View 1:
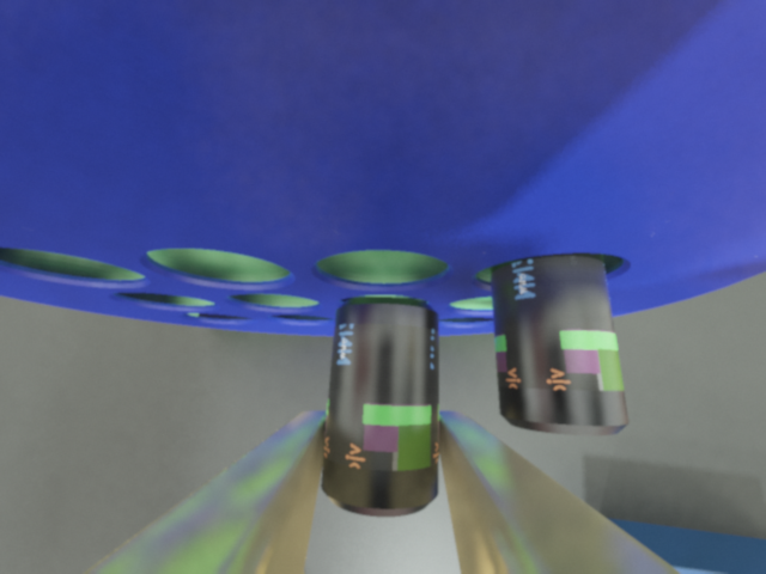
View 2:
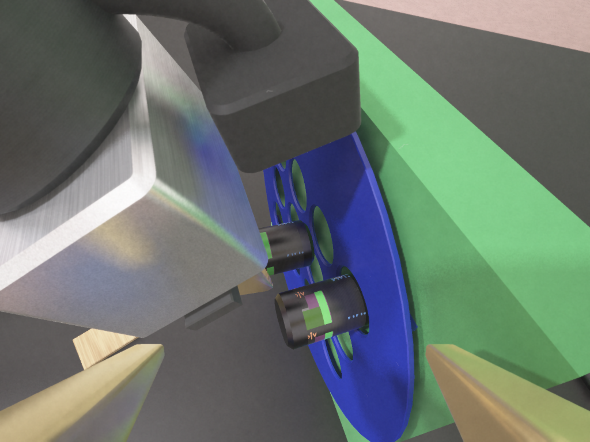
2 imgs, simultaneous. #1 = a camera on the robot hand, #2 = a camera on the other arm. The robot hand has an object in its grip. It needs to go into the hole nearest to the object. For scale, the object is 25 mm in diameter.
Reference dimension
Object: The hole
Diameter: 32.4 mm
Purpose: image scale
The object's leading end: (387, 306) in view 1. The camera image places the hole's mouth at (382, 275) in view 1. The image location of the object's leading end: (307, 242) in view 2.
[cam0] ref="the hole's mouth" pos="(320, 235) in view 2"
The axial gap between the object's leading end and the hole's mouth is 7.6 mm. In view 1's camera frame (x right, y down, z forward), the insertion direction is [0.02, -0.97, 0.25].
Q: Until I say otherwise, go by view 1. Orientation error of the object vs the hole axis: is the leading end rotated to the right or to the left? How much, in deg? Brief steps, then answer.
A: Leading end at (387, 306)
30 mm back along its center line: (381, 438)
If it were straight, that would be at (386, 438)
The difference has a component of 4.2 px to the left
At about 4.5 px/mm, that's 4.2 / 4.5 = 0.9 mm
Its back end leans asin(0.9 / 30) = 2° that way, so its leading end points to the right
Final answer: 2° right
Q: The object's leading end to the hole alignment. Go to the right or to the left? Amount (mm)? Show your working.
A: Leading end at (387, 306), hole at (382, 275)
Gap along the axis ≈ 7.6 mm
Pushed straight in, it lands at (387, 276)
Its miss has a component of 5.5 px to the right
Scale that way ≈ 4.02 px/mm
Offset = 5.5 / 4.02 = 1.4 mm
Final answer: 1.4 mm left
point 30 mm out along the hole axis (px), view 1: (380, 403)
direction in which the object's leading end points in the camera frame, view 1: [0.05, -0.97, 0.25]
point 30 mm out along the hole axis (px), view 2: (266, 249)
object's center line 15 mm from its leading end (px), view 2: (280, 248)
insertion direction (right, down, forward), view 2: [0.95, -0.22, 0.23]
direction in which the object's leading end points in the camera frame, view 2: [0.96, -0.20, 0.21]
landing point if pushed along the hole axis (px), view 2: (321, 238)
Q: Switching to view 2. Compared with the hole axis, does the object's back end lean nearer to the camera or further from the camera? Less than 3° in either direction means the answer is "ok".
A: ok
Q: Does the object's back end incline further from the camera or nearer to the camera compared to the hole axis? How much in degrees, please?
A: 1° further
